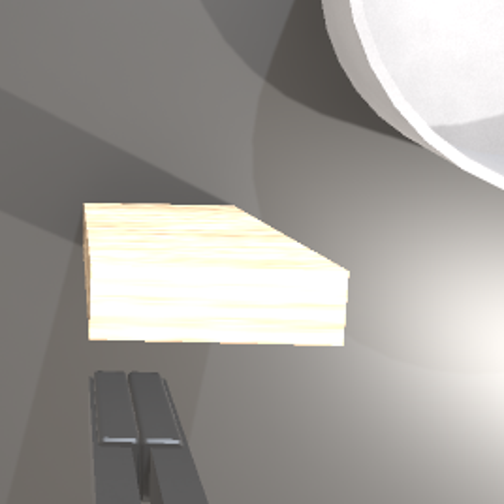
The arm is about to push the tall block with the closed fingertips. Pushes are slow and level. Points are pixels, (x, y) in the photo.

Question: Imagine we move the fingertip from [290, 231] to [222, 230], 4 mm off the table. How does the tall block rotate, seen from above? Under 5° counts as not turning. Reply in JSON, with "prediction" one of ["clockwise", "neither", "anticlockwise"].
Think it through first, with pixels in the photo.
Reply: In the photo, it goes mostly left.
The center of mass is at [179, 255]. Projected to the push's height, it's at [159, 228].
The push's line passes through the center of mass.
Pushing left, through the center of mass, slides it with almost no turn.
Answer: {"prediction": "neither"}
